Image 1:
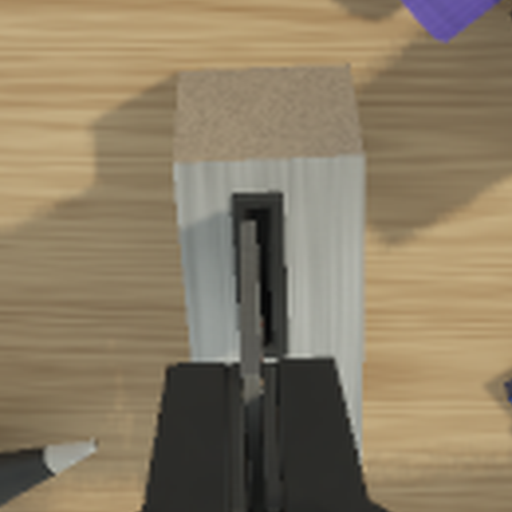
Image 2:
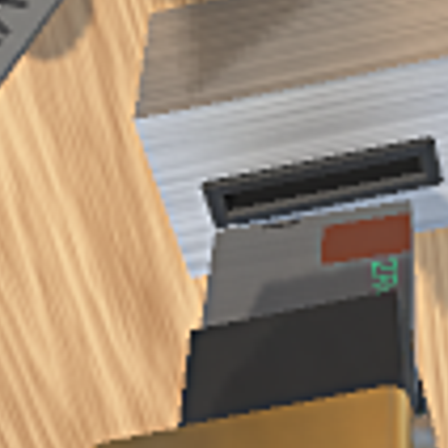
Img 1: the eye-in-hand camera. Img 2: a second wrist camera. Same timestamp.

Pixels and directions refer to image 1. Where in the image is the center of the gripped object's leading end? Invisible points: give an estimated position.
(252, 295)
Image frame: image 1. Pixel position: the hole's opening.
(261, 282)
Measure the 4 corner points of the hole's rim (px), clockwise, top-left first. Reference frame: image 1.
(248, 211), (266, 211), (273, 347), (256, 348)
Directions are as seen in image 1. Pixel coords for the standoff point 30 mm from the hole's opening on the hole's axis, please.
(267, 435)
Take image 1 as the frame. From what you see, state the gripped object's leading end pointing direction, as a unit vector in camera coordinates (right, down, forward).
[-0.08, -0.47, 0.88]
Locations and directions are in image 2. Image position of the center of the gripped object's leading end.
(314, 220)
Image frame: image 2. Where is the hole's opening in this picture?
(323, 186)
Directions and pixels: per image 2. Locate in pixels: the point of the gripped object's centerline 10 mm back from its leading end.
(310, 276)
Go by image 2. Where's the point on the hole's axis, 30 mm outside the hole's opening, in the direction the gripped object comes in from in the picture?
(328, 361)
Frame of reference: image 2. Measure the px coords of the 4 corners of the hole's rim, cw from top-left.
(223, 198), (418, 159), (422, 175), (228, 214)
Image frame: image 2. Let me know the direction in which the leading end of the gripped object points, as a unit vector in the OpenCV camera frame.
[-0.02, -0.53, 0.85]
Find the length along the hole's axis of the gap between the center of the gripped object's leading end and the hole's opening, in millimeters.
4.5
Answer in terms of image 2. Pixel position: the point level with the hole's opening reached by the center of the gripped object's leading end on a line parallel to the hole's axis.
(313, 197)
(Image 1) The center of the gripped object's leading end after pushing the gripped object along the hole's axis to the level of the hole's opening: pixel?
(251, 274)
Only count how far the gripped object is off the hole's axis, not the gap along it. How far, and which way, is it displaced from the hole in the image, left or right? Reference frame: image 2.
1.2 mm left
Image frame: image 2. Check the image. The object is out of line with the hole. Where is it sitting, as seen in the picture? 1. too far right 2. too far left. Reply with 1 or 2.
2
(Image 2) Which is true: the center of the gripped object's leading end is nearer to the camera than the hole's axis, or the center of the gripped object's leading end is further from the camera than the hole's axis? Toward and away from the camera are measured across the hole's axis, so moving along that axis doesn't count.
Further
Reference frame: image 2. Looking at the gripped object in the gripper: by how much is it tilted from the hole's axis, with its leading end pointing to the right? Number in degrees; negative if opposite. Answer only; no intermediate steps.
3.3
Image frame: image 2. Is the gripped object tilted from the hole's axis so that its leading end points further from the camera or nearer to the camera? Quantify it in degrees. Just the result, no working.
0.8° nearer
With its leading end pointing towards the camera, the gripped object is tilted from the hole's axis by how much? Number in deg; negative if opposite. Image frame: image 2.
0.8
